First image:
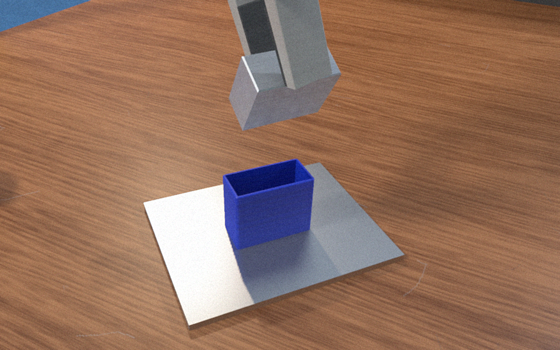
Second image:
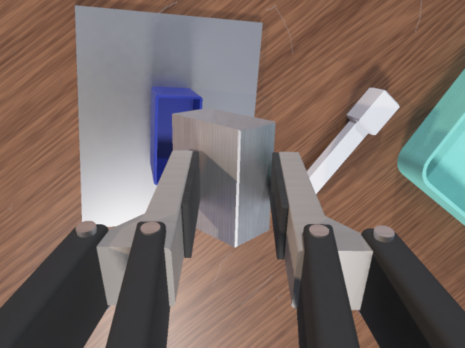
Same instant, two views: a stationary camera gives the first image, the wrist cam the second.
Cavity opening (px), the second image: (177, 141)
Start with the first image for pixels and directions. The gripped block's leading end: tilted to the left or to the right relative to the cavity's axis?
Left
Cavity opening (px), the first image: (268, 176)
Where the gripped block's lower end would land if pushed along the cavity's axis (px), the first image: (271, 176)
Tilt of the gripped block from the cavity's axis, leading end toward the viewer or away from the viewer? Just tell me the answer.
Away
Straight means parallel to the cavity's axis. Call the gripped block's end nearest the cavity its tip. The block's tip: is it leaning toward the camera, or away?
away
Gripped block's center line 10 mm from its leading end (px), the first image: (279, 94)
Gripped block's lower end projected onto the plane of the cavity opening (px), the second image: (178, 138)
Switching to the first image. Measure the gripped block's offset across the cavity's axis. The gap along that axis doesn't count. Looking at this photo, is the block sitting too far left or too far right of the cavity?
It's sitting too far right.
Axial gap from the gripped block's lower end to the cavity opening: 42.2 mm
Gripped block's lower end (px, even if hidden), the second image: (190, 162)
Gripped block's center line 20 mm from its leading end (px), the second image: (227, 175)
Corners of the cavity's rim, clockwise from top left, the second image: (158, 97), (200, 99), (195, 182), (156, 183)
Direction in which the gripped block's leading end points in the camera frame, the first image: [-0.26, 0.41, 0.88]
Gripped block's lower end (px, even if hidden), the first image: (273, 105)
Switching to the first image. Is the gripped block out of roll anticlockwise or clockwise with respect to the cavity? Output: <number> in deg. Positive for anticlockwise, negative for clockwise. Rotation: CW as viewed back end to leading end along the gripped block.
+4
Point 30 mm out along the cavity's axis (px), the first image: (269, 128)
